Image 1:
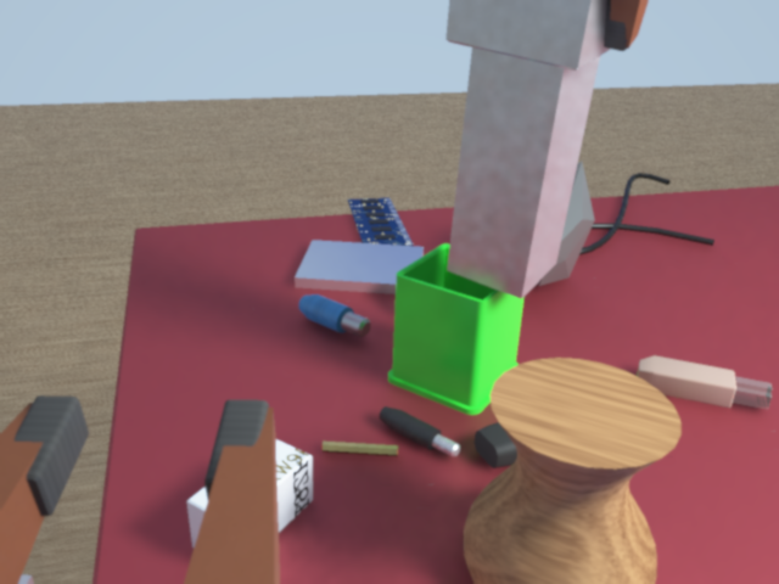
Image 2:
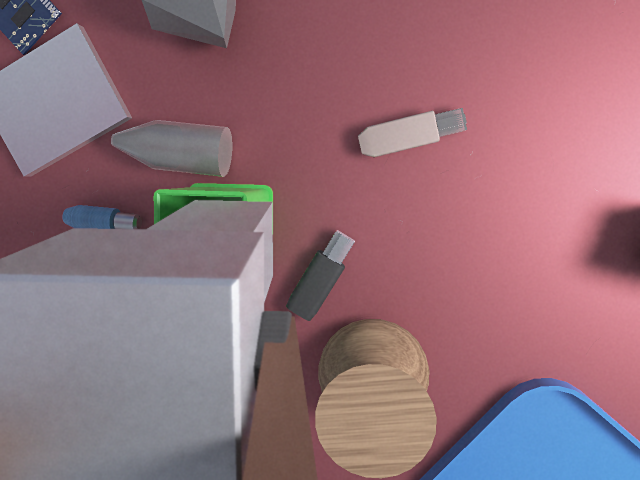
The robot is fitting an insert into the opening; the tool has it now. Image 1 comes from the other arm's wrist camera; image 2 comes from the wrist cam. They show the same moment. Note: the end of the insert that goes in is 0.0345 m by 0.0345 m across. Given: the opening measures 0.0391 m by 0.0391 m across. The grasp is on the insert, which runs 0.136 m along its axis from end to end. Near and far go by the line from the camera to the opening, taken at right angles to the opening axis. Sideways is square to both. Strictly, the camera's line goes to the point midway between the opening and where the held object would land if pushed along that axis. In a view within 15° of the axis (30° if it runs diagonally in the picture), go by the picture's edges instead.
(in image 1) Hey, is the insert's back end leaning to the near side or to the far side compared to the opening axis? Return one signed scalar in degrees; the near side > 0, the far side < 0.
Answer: 7

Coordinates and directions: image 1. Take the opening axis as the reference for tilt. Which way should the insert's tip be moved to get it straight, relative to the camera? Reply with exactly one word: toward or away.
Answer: toward

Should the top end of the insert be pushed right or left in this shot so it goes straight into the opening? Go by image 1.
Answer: Left.

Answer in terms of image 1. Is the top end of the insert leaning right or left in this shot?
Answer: Right.

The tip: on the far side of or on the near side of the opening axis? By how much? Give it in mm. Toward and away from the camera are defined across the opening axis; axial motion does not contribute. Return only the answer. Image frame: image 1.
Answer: near side, 7 mm

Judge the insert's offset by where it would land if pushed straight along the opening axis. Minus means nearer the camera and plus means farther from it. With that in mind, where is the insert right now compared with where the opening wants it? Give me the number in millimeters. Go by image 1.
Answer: -7 mm

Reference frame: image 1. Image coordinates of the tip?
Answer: [502, 266]

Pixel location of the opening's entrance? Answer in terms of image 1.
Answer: [462, 270]

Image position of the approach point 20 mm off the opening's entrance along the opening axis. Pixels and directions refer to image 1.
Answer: [466, 228]

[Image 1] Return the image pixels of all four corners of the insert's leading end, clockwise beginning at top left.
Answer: [447, 270], [485, 238], [556, 263], [521, 299]

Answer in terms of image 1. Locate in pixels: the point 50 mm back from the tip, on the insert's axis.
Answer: [520, 157]

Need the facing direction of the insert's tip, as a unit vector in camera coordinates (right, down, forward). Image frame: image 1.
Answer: [-0.04, 0.82, 0.57]

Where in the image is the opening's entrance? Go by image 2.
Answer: [200, 238]

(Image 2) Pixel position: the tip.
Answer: [234, 238]

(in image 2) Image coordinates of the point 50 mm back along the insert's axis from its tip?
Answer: [210, 270]

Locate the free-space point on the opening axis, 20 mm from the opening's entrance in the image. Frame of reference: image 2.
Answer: [184, 244]

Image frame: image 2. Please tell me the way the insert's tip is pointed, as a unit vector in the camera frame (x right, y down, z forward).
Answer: [0.00, -0.23, 0.97]

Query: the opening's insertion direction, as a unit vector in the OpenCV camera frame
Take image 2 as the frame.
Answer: [0.09, -0.13, 0.99]

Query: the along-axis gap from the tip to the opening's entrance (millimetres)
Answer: 6 mm

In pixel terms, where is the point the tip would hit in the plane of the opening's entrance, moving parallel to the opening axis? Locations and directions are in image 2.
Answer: [238, 237]

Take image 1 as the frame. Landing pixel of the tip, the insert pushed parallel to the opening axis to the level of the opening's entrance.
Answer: [500, 280]
